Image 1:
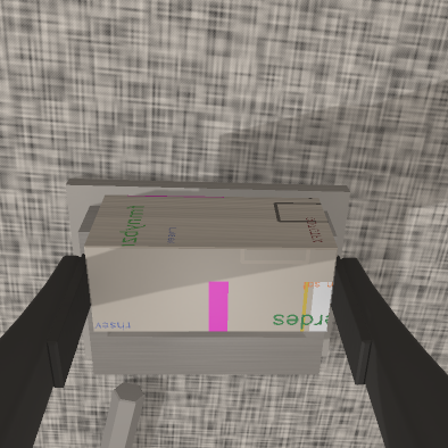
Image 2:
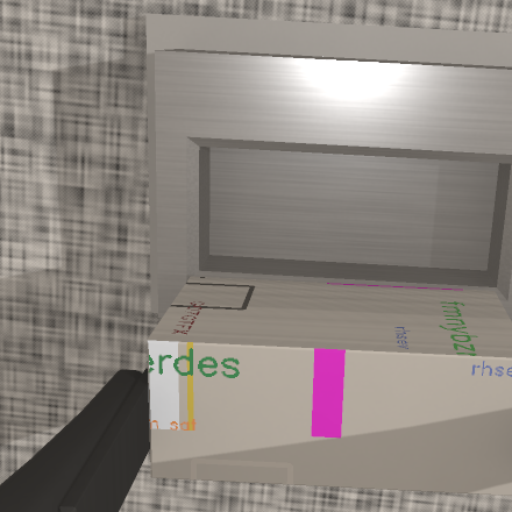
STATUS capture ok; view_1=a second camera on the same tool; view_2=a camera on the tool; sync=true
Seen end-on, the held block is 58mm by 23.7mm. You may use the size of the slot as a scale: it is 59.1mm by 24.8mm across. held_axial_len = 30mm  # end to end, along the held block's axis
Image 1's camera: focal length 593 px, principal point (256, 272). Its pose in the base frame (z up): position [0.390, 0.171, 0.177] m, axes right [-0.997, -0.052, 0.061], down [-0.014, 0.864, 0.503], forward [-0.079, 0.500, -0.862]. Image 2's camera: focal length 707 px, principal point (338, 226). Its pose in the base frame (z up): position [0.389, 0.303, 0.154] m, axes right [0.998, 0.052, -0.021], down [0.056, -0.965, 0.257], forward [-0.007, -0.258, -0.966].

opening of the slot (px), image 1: (208, 299)
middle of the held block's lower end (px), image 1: (213, 235)
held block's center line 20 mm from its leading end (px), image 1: (212, 270)
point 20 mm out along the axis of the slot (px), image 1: (208, 338)
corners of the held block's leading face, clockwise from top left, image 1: (105, 194), (318, 197), (311, 271), (112, 270)
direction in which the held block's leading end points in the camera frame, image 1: [-0.06, -0.50, 0.86]
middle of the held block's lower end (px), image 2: (339, 340)
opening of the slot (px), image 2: (351, 221)
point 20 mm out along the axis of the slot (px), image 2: (350, 251)
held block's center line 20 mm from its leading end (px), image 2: (337, 389)
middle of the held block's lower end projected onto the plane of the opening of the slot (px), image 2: (339, 334)
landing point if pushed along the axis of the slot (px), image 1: (213, 230)

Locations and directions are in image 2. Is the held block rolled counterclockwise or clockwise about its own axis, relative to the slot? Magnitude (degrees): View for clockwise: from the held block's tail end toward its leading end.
1° counterclockwise

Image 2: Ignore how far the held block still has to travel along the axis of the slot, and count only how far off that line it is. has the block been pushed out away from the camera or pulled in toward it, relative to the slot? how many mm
pushed out away from the camera, 23.3 mm

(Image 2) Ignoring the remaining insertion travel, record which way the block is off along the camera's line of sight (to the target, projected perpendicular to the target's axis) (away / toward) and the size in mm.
Away, 23.3 mm

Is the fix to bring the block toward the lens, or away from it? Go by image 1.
Away from the lens, 23.4 mm.

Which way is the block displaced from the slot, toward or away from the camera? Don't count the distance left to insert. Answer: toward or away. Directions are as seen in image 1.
toward
